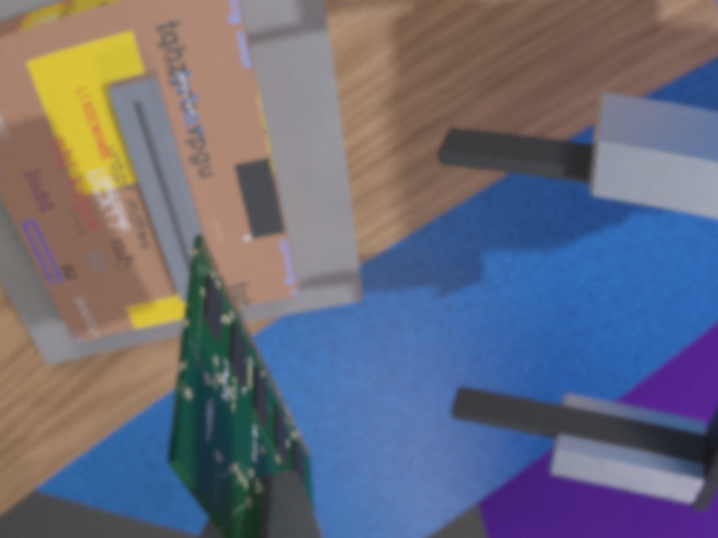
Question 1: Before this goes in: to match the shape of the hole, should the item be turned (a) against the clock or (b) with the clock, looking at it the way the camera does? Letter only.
b
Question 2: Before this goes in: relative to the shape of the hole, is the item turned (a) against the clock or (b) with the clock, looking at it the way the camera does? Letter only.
a
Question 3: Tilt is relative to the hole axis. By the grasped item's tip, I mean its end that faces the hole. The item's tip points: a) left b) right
b
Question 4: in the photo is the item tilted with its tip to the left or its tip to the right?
right
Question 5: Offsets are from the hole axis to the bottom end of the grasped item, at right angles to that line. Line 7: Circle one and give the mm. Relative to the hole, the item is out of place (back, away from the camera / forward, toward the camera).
Forward, toward the camera, 8.9 mm
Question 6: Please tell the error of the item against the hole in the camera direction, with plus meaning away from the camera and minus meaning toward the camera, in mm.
-8.9 mm
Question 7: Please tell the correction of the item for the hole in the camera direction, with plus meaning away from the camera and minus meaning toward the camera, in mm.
+8.9 mm
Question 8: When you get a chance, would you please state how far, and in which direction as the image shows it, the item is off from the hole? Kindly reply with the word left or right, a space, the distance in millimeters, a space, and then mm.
right 25.4 mm
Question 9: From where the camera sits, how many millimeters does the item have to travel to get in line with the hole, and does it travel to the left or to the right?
25.4 mm, to the left
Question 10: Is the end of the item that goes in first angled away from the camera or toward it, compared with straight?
away
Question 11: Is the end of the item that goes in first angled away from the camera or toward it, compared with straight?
away
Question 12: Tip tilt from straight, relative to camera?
2.5° away from the camera.
